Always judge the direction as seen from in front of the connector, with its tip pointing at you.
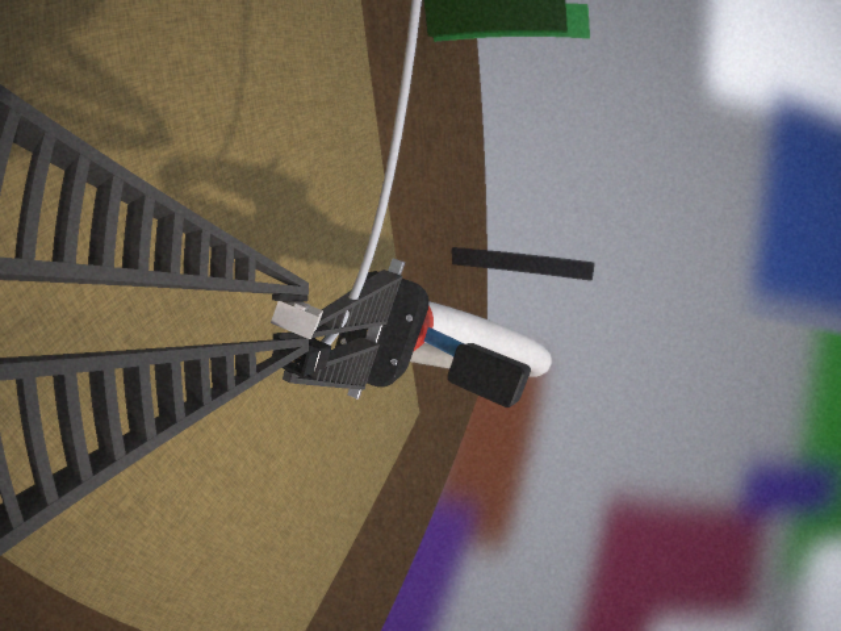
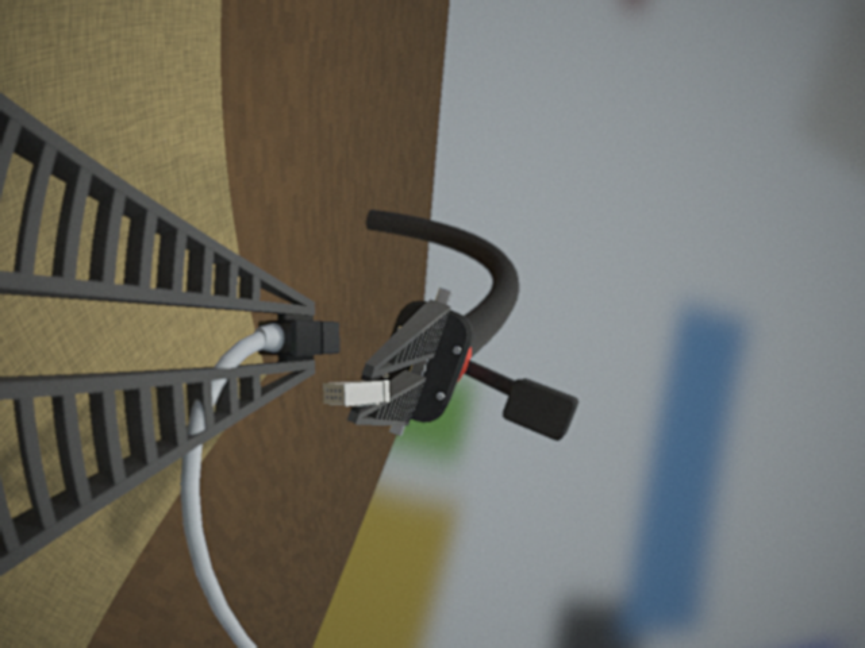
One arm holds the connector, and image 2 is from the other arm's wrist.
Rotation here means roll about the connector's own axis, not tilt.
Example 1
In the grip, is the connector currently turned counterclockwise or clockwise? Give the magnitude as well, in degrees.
counterclockwise, 22°
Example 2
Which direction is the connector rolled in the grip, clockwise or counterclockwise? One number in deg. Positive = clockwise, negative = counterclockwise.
-22
